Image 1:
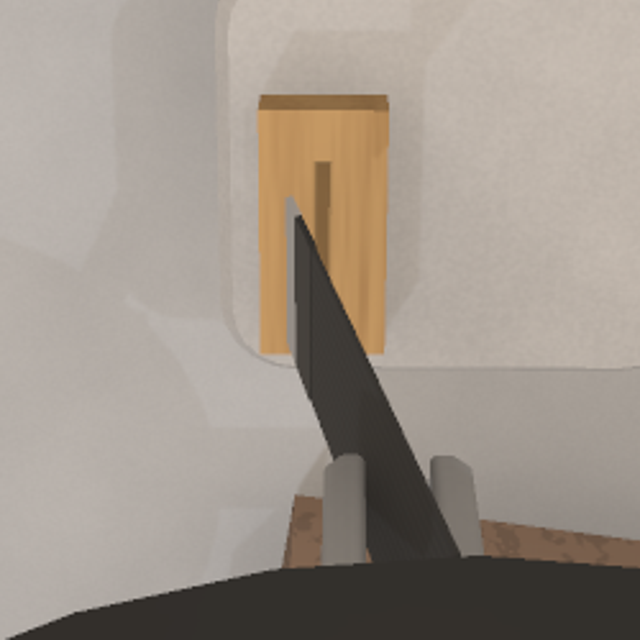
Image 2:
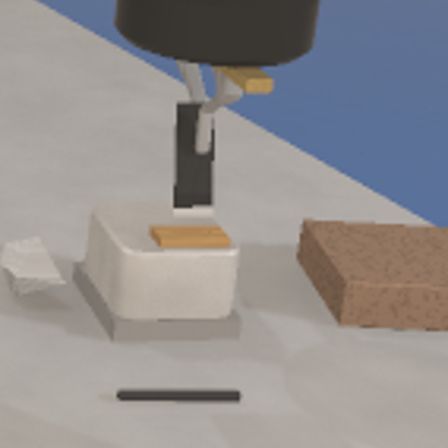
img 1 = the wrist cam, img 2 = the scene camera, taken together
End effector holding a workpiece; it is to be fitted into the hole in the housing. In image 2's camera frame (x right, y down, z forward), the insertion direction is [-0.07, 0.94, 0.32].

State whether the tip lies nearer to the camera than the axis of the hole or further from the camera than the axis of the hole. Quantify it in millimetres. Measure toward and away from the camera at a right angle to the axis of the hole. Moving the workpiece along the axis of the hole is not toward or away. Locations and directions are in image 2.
3.6 mm nearer
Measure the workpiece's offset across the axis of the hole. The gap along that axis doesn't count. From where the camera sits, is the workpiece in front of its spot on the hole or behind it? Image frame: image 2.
in front
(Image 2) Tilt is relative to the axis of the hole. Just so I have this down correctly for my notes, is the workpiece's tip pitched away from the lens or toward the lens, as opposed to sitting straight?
Toward
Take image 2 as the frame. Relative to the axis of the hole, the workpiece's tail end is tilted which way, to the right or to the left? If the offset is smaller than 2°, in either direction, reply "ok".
left
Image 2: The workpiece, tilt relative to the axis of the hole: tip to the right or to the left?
right
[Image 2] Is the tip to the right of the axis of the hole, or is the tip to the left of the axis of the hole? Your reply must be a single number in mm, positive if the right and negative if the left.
0.2
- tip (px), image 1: (289, 269)
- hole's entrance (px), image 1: (322, 236)
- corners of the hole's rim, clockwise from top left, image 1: (316, 163), (329, 164), (329, 305), (316, 305)
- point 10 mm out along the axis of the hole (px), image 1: (321, 286)
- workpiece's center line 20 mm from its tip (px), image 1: (340, 389)
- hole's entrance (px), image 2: (190, 232)
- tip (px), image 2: (192, 216)
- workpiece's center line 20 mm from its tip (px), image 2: (194, 170)
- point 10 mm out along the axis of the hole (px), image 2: (193, 210)
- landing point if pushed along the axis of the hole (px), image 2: (190, 235)
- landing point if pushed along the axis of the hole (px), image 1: (293, 226)
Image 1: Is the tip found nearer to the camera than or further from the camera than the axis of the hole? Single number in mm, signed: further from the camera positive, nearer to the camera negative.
-1.1
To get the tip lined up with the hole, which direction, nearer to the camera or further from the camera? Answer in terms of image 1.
further
